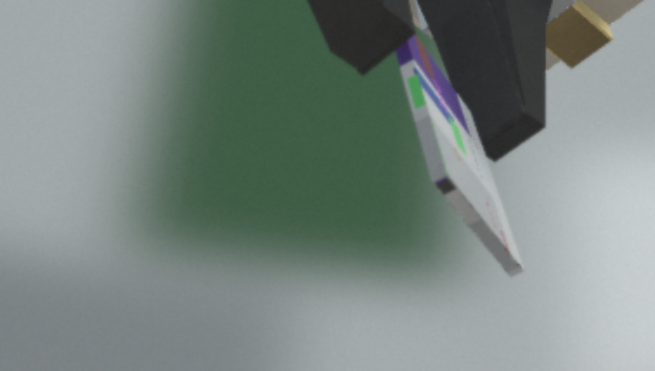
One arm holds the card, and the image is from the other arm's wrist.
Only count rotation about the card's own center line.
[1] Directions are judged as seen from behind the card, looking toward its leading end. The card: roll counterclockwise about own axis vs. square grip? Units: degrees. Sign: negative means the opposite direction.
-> 15
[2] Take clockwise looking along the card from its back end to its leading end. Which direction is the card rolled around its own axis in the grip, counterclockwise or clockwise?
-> counterclockwise
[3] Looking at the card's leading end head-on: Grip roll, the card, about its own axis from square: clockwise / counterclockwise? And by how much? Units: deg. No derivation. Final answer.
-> 15° clockwise
